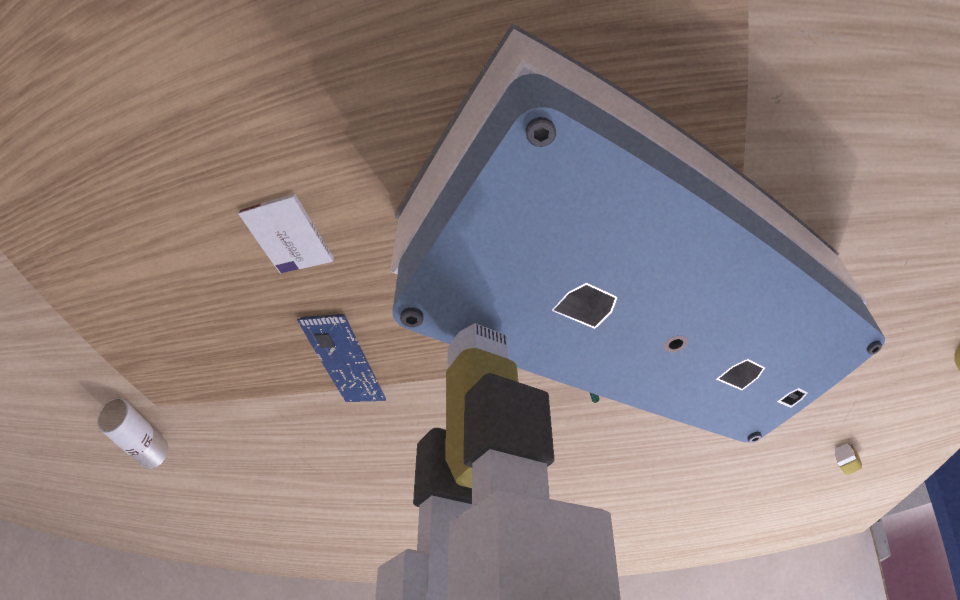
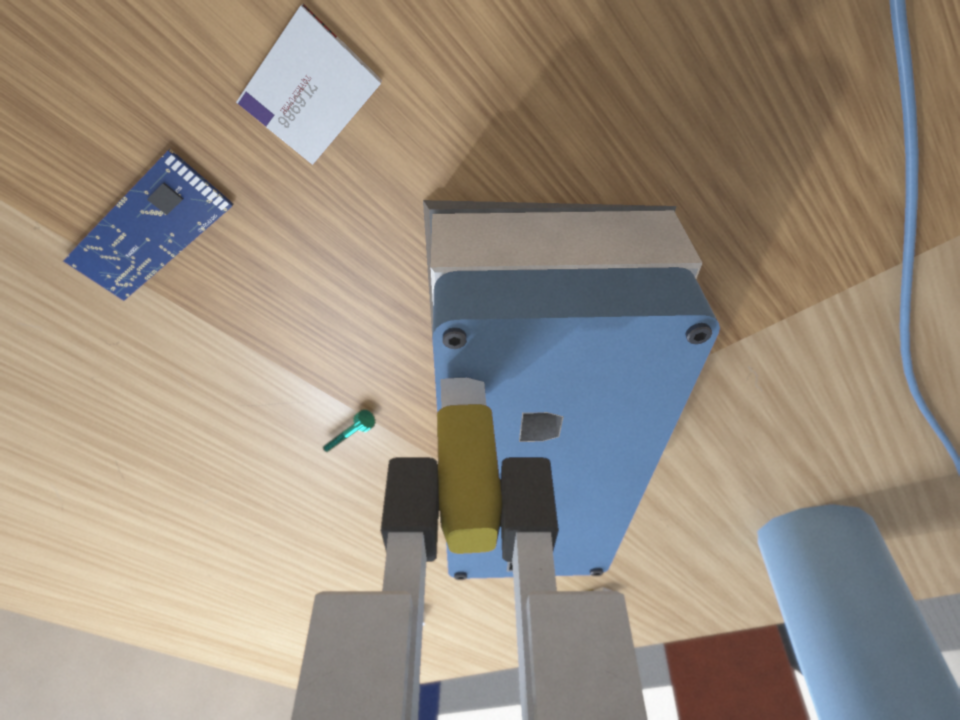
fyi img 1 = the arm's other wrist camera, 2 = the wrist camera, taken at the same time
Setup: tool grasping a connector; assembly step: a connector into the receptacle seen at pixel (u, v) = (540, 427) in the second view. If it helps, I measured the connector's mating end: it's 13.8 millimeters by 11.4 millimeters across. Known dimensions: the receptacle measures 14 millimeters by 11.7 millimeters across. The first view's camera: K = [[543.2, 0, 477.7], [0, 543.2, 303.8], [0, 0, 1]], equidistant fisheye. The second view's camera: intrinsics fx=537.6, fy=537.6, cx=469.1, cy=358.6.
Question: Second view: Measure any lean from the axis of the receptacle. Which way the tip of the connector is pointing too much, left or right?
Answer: It points too much to the left.
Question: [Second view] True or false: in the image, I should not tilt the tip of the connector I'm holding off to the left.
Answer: True
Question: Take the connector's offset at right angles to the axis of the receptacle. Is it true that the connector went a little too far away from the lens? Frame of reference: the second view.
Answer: No
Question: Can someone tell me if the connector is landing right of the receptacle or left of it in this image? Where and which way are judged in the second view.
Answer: It's landing left of it.
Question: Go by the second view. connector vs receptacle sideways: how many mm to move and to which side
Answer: 21.3 mm, right
